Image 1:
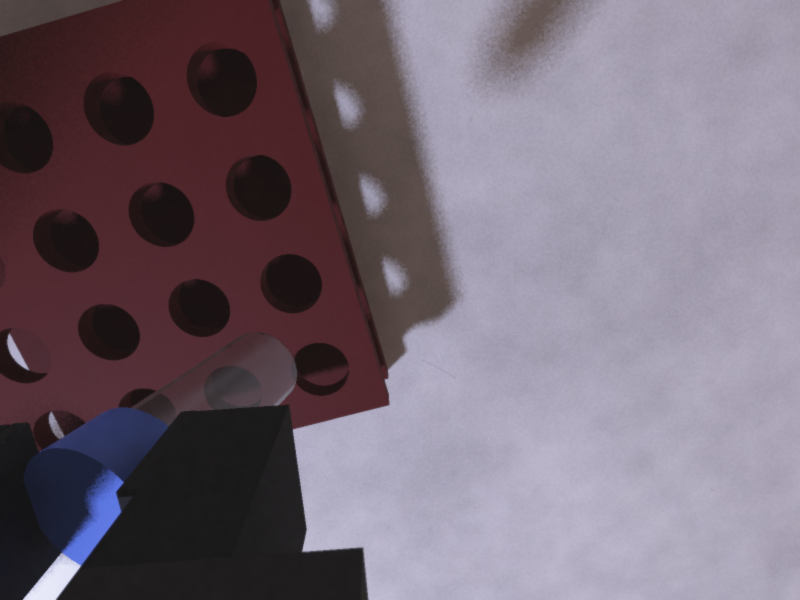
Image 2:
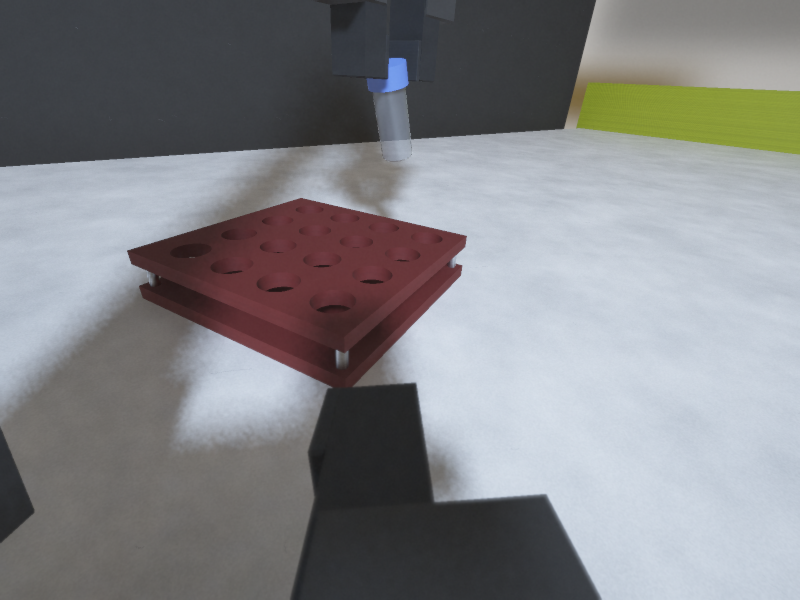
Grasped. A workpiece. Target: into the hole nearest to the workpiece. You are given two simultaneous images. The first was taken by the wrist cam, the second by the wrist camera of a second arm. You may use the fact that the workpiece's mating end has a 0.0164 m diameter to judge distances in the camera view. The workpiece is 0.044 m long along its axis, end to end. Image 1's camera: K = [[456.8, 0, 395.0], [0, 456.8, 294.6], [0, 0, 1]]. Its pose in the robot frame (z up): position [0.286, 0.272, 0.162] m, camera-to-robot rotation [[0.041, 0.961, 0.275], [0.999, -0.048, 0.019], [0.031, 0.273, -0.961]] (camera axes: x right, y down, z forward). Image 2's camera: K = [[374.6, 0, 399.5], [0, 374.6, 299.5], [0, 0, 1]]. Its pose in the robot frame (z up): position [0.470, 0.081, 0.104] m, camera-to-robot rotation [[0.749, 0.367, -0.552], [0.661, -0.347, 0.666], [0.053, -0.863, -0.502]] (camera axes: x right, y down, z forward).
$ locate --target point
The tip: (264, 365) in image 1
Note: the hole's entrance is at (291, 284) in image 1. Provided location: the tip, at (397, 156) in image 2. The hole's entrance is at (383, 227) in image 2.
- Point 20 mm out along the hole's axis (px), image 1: (276, 303)
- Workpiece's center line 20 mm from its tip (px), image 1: (205, 414)
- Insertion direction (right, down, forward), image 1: [-0.03, -0.27, 0.96]
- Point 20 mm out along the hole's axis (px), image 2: (384, 194)
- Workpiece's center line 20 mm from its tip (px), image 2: (392, 117)
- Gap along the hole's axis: 42 mm
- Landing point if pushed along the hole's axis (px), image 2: (394, 230)
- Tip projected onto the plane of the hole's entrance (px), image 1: (298, 307)

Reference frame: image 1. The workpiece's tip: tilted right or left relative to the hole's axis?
Right

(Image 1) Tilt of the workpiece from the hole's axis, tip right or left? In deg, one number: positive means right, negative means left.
17

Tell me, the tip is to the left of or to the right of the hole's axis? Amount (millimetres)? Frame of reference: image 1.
Right, 2 mm

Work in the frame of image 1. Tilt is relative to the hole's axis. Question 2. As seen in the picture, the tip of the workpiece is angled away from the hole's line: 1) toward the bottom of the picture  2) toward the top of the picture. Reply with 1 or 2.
2

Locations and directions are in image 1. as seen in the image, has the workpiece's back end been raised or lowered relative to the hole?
it's been lowered.

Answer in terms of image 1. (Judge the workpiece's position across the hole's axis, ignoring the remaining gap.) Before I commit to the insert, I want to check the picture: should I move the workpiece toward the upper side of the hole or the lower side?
Move it toward the upper side in the picture.

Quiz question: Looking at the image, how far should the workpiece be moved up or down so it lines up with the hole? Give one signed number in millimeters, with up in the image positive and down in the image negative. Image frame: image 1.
+7 mm

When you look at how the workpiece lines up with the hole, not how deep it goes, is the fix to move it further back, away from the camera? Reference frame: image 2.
Yes
